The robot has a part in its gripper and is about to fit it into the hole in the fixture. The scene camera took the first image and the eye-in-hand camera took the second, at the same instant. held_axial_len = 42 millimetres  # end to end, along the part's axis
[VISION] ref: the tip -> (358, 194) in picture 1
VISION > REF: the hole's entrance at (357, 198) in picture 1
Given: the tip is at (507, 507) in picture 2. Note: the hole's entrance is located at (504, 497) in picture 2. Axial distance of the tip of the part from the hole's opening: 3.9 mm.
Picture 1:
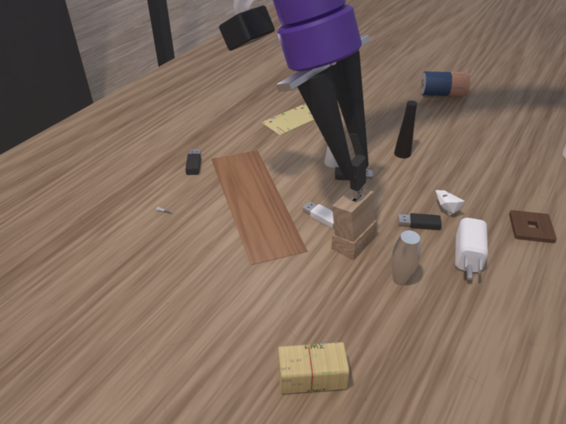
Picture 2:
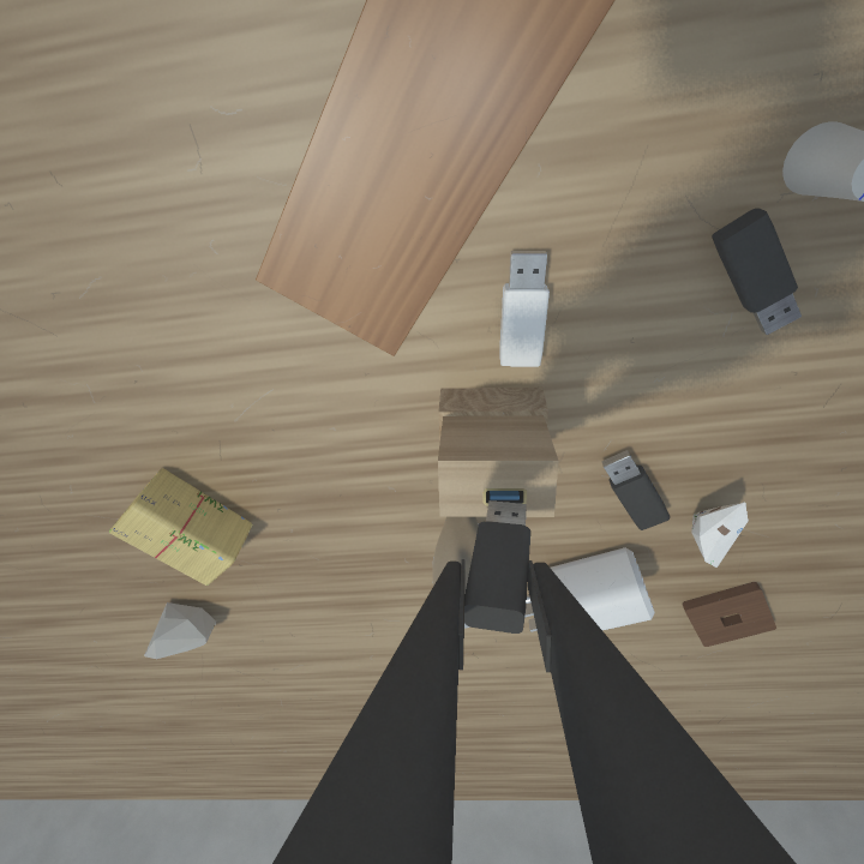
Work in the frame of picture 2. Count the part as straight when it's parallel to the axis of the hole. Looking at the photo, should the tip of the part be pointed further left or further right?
It should be pointed further left.

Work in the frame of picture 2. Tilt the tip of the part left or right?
Left

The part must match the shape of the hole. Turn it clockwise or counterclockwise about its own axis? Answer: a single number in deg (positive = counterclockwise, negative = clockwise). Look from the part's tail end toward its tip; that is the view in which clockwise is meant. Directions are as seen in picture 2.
0

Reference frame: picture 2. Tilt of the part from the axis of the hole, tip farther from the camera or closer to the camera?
closer

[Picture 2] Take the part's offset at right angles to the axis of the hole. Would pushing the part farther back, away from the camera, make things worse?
Yes

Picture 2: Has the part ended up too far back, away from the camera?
Yes
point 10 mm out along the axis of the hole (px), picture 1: (356, 189)
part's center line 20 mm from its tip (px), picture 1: (358, 178)
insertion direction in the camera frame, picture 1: [0.13, 0.80, 0.58]
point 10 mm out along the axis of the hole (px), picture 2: (506, 515)
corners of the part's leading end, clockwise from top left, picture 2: (489, 500), (526, 503), (526, 514), (489, 510)
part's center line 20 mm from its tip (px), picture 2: (501, 553)
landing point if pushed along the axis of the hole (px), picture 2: (506, 500)
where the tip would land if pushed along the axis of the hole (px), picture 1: (358, 197)
